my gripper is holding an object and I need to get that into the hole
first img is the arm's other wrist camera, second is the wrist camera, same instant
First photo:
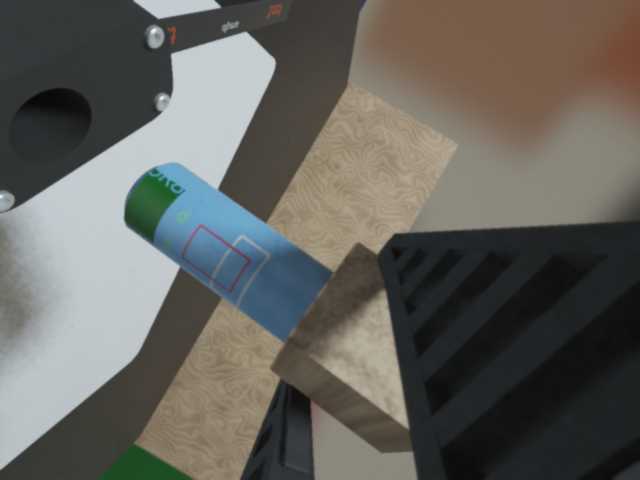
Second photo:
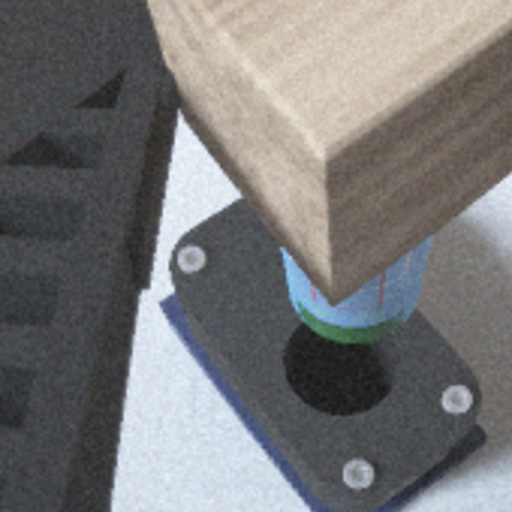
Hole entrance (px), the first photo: (53, 127)
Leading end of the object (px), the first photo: (150, 192)
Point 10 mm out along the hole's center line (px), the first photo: (87, 153)
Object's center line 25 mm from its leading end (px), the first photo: (236, 254)
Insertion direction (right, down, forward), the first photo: [-0.79, -0.60, 0.08]
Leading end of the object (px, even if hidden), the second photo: (354, 286)
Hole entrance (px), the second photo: (341, 361)
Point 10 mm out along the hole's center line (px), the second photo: (344, 345)
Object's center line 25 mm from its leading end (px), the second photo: (355, 220)
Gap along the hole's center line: 0.0241 m
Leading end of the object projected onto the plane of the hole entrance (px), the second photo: (348, 331)
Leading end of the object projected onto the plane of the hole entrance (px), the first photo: (72, 131)
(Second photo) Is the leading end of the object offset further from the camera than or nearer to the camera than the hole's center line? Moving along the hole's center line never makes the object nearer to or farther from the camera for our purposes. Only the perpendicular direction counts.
Further
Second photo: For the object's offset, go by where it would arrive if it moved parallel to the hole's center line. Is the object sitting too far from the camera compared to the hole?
Yes
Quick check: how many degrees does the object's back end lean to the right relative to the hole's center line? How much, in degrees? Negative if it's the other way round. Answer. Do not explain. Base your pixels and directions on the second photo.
-2
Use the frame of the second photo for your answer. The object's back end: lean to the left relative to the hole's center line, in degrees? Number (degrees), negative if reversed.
+2
